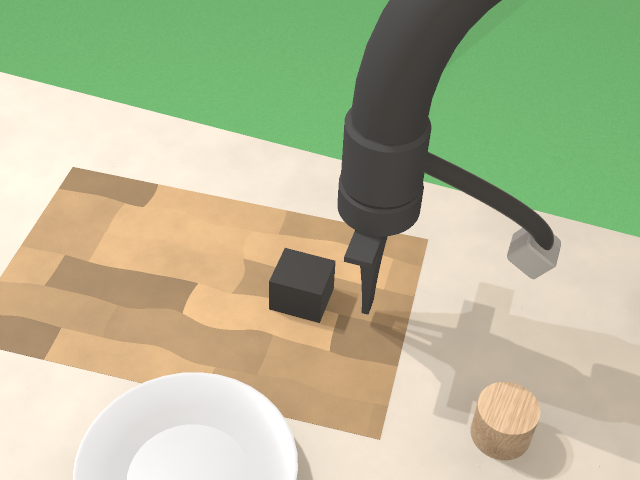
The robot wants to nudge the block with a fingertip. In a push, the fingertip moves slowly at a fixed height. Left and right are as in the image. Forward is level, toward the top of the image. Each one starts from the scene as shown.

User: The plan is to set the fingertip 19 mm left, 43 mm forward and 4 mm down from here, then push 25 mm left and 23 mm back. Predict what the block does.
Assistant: It slides, and turns clockwise by about 30° (seen from above).

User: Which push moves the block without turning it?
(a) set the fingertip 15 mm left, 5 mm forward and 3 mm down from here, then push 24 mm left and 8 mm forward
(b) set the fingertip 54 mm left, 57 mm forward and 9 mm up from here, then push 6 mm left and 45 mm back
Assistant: (a)

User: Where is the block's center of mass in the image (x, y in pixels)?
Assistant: [302, 285]

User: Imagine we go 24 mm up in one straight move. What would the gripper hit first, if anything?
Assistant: Nothing

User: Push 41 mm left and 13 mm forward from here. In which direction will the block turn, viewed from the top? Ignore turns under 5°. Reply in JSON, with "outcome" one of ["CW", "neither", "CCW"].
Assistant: {"outcome": "neither"}

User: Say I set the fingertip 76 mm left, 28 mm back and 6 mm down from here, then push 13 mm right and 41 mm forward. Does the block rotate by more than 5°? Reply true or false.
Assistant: true

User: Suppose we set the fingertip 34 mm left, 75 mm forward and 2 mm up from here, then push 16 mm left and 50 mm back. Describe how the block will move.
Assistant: It slides along with almost no turn.

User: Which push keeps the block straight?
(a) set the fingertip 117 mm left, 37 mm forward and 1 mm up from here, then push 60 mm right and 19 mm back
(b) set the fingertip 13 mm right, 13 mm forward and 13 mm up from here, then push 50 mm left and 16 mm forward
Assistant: (a)

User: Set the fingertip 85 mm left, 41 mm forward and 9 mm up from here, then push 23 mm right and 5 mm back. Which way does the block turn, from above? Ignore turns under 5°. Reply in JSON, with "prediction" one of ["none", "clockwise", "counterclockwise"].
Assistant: {"prediction": "clockwise"}

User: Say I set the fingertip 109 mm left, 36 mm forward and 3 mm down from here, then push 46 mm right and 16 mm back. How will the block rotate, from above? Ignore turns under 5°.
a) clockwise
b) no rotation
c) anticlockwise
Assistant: b
